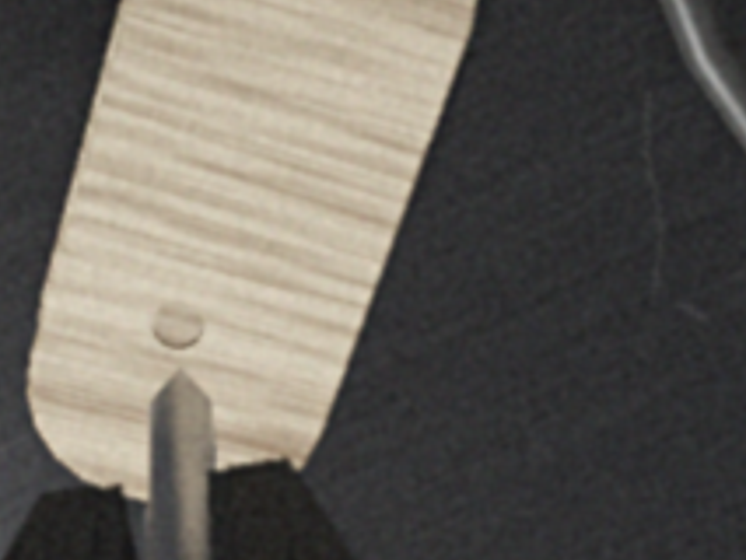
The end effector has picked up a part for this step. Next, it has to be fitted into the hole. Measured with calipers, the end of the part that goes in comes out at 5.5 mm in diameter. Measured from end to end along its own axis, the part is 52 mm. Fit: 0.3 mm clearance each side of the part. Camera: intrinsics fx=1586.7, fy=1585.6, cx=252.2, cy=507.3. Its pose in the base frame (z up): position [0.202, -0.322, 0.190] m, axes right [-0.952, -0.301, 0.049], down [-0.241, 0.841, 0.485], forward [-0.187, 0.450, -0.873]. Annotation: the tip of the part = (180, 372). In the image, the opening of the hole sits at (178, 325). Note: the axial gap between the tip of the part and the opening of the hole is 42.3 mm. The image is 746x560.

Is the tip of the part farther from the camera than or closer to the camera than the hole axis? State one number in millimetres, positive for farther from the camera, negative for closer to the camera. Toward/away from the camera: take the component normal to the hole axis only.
-13
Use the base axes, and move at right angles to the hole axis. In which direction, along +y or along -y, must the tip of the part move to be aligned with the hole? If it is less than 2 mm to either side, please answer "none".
+y
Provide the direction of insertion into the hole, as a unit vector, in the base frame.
[0.00, 0.00, -1.00]
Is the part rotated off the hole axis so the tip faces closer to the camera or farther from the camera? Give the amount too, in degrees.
0 degrees
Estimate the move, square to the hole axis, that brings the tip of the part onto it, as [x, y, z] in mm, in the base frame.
[-3.8, 12.5, 0.0]
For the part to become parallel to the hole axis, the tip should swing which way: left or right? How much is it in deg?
0 degrees
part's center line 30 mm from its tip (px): (183, 543)
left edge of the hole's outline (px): (152, 326)
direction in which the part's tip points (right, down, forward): [-0.05, -0.48, 0.87]
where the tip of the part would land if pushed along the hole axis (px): (176, 217)
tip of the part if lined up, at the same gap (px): (181, 501)
